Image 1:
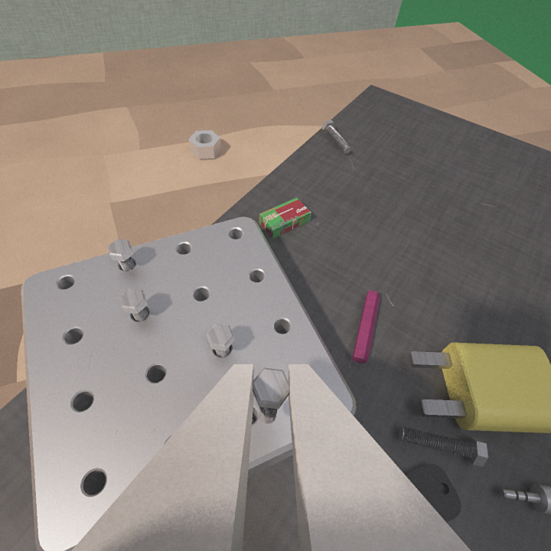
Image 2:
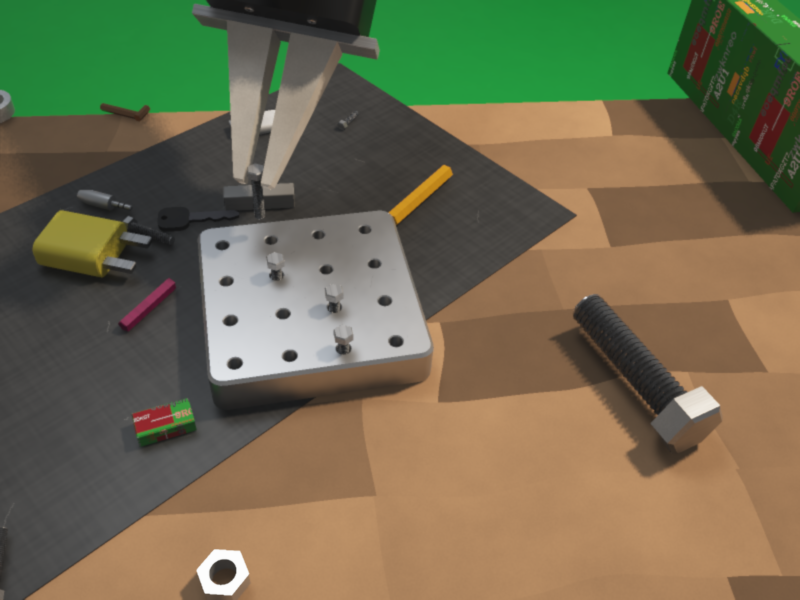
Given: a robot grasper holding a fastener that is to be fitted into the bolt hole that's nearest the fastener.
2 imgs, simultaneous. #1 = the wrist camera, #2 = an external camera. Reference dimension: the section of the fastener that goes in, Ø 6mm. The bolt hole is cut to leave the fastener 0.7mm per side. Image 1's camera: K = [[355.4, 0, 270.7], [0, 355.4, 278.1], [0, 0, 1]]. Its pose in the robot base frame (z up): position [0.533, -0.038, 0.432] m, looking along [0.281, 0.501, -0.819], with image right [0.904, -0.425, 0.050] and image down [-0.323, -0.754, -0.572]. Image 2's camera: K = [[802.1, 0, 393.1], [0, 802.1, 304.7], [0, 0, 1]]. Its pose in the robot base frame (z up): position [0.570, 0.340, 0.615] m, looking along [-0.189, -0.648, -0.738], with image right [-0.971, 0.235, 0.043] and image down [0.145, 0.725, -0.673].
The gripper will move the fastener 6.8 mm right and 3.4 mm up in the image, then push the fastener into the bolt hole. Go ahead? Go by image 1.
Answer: No. That move goes the wrong way. Move the fastener 6.8 mm left and 3.4 mm up in the image. Then push it straight in.
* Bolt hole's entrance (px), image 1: (248, 414)
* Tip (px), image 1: (267, 415)
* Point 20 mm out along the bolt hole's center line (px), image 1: (247, 399)
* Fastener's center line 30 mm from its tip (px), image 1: (270, 389)
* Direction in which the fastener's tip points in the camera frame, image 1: [-0.04, 0.55, 0.83]
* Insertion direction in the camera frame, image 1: [-0.05, 0.57, 0.82]
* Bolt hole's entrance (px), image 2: (270, 239)
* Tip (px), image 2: (259, 216)
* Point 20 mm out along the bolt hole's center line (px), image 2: (268, 213)
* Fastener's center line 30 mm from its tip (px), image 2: (256, 174)
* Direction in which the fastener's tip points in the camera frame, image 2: [-0.06, 0.69, 0.72]
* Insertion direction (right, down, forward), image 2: [-0.04, 0.67, 0.74]
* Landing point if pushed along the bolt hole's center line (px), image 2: (261, 233)
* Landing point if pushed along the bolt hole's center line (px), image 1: (266, 424)
